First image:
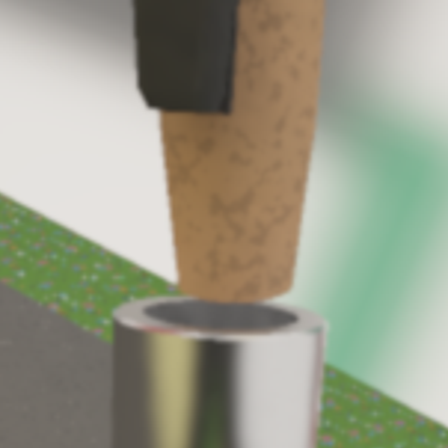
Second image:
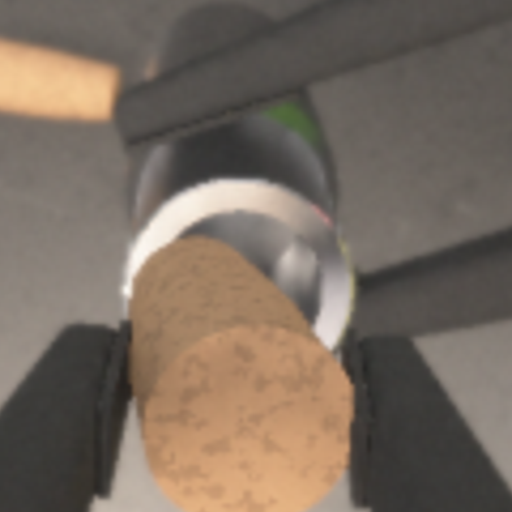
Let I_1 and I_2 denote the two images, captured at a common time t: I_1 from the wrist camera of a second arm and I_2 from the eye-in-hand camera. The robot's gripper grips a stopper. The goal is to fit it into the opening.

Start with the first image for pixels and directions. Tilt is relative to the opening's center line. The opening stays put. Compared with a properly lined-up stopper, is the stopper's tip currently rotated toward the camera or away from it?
The tip is rotated 7.7° away from the camera.

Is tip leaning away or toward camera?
away

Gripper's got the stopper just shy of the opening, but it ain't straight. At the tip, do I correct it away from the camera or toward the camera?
Toward

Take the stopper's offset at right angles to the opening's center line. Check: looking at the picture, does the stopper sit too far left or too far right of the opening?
Too far right

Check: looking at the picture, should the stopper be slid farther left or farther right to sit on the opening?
Farther left

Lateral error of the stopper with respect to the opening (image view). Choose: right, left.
Right

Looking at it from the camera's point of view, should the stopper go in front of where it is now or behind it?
front

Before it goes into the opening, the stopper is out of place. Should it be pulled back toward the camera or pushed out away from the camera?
Pulled back

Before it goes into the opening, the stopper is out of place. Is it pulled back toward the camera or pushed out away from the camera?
Pushed out

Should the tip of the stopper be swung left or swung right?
It should be swung left.

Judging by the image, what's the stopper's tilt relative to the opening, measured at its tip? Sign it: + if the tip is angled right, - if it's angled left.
2.6°

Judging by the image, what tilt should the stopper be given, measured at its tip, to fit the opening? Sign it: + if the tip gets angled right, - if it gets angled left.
-2.6°
